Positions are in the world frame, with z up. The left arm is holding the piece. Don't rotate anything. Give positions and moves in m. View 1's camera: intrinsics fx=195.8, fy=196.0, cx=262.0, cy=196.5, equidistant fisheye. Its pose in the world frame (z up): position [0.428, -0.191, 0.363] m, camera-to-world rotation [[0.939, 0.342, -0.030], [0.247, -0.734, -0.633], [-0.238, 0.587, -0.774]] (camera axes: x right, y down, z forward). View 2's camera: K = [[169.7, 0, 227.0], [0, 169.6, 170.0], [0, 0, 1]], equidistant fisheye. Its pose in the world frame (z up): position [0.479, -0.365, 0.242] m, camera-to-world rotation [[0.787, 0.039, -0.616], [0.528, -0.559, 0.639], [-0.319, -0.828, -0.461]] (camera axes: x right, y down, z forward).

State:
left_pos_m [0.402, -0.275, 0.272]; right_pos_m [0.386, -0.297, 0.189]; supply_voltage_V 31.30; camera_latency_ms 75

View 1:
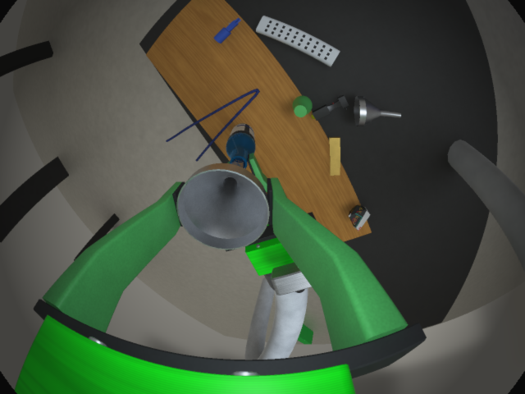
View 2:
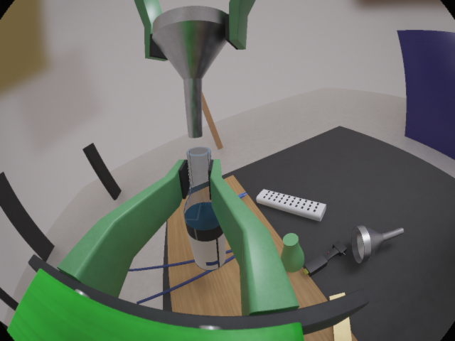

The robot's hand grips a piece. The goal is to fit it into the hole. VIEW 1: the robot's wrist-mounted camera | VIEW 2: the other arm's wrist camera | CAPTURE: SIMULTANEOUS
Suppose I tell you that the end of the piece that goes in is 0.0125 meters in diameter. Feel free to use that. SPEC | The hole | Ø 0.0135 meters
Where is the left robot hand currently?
[0.402, -0.275, 0.272]

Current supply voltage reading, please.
31.30 V

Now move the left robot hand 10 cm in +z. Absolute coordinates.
[0.402, -0.275, 0.372]
